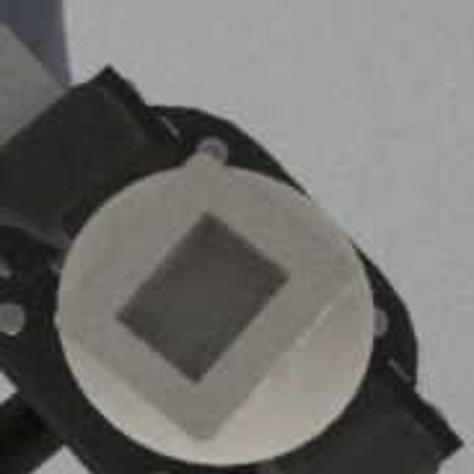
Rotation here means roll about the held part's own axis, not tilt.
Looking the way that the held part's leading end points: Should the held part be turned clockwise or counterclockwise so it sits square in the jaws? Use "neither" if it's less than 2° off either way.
counterclockwise
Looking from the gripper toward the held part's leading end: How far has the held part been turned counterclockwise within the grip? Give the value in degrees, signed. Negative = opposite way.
-10
